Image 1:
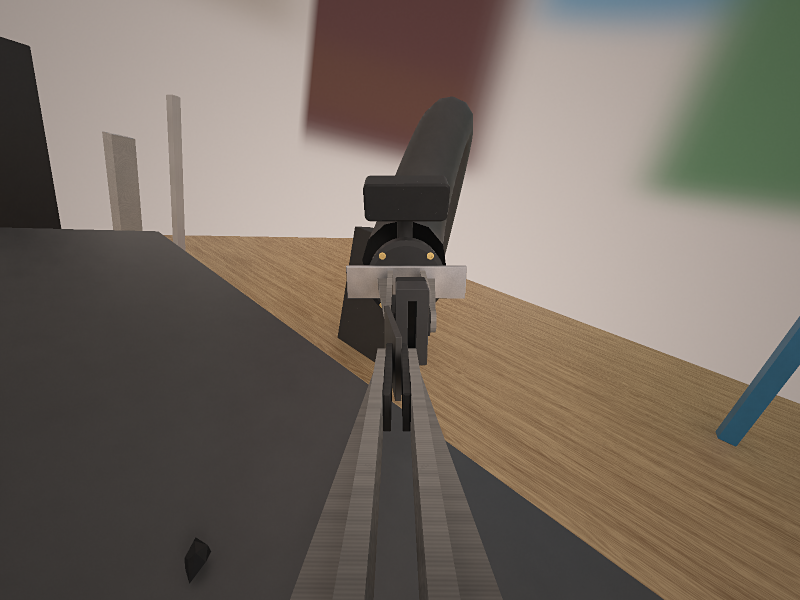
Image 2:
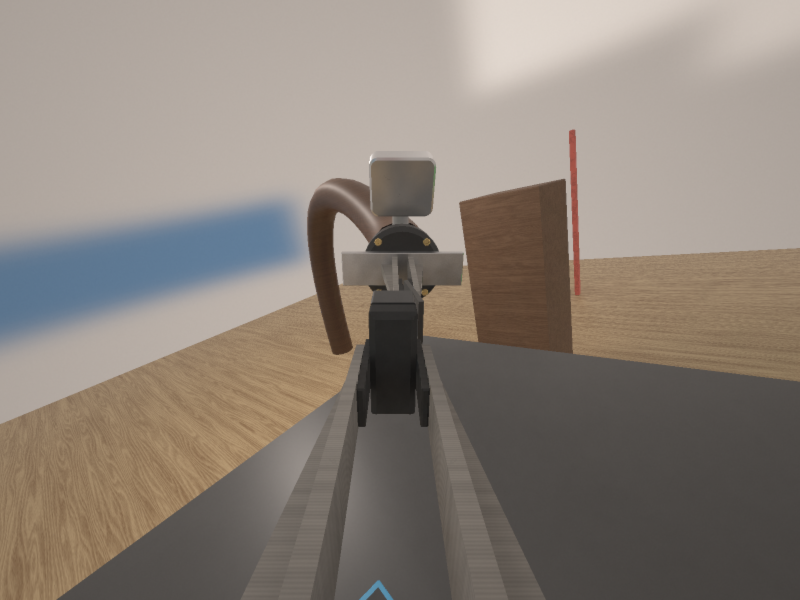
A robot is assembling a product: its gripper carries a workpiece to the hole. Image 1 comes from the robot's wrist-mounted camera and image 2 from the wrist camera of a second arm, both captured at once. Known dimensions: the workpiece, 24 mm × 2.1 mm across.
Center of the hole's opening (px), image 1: (411, 329)
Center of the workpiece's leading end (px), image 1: (386, 332)
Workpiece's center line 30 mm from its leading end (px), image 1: (397, 367)
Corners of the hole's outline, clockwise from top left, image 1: (408, 301), (416, 301), (415, 355), (407, 355)
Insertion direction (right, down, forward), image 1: [0.01, -0.32, 0.95]
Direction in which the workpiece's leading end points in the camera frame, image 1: [-0.14, -0.31, 0.94]
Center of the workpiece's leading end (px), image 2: (420, 330)
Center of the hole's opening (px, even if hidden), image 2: (393, 336)
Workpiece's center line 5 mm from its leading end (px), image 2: (417, 325)
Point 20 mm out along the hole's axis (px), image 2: (393, 316)
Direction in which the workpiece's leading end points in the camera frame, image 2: [0.15, 0.33, -0.93]
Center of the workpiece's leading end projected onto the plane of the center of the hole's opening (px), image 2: (421, 335)
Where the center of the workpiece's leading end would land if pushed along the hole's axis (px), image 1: (387, 328)
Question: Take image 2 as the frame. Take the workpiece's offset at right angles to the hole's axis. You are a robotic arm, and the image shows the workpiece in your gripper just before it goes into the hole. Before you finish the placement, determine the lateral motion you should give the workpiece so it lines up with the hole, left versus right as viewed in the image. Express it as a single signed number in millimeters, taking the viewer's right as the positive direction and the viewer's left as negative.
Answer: -11 mm
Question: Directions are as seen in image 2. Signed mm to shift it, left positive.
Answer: 11 mm
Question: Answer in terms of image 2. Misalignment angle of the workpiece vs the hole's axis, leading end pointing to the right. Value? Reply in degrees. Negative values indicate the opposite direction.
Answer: 9
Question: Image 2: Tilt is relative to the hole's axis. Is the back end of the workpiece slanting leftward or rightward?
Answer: It slants leftward.
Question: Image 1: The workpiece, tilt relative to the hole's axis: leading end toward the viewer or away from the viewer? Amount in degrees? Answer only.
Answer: 0°
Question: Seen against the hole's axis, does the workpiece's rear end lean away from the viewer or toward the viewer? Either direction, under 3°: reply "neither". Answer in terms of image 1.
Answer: neither
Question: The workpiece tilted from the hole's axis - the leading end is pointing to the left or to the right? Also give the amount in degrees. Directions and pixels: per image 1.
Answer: Left, 9°
